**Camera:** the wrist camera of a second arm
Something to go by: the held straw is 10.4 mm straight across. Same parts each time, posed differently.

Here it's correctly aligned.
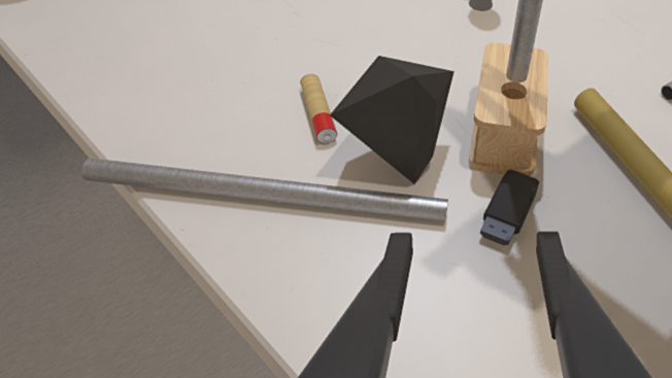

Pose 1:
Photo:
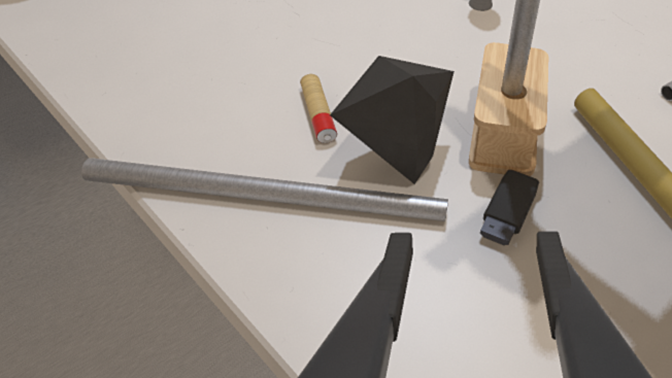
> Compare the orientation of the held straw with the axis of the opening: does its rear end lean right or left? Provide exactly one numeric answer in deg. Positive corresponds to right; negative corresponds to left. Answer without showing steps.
0

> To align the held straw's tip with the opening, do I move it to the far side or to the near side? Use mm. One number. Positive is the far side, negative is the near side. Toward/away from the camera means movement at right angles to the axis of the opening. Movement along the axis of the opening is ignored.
-1.1
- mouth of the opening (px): [513, 90]
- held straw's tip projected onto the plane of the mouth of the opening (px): [511, 88]

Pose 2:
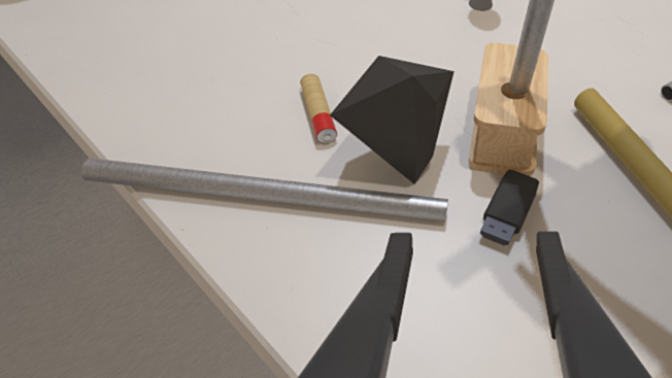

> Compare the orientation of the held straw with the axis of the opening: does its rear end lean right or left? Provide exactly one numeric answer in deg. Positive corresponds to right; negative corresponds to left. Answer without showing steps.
3

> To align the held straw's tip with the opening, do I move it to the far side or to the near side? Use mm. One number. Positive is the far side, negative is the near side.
-3.0
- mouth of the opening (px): [513, 90]
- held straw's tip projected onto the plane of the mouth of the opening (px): [519, 87]

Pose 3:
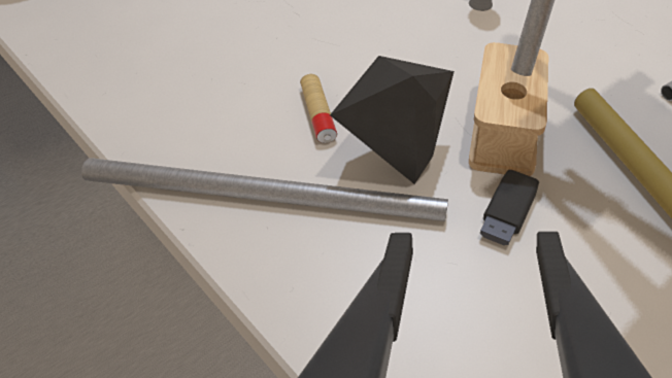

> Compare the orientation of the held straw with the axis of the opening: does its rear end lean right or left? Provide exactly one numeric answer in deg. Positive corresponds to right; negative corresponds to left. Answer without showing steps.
6
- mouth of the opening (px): [513, 90]
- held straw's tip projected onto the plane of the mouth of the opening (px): [517, 90]

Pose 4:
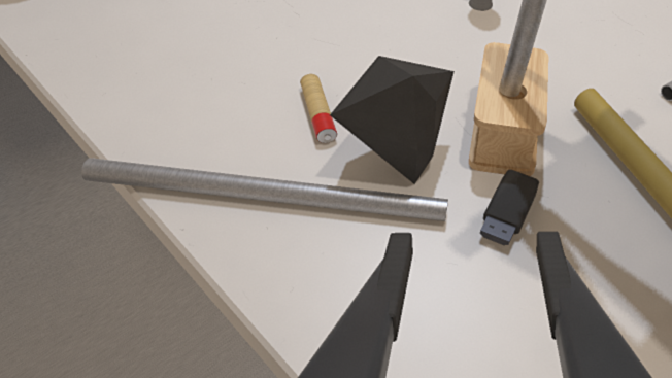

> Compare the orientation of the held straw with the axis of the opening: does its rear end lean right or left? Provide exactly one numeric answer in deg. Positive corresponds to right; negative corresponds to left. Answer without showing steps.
5

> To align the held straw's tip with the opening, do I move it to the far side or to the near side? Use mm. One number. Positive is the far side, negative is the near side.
1.3
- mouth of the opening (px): [513, 90]
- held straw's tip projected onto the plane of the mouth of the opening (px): [509, 91]

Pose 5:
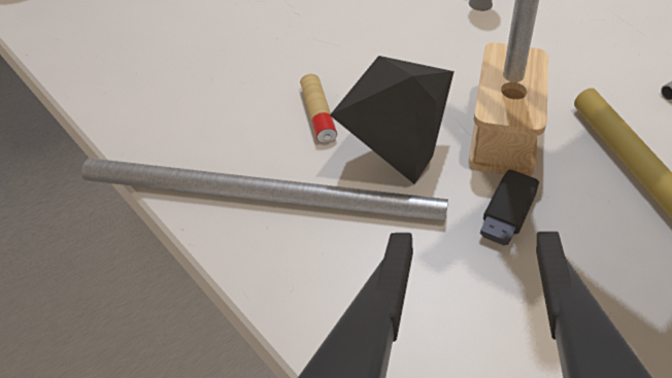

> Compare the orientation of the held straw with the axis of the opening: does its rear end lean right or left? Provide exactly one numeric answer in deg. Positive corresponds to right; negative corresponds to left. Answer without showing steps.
0

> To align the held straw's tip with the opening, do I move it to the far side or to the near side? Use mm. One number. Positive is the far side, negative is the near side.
-1.3
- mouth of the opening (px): [513, 90]
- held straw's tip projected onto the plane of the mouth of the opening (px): [511, 88]
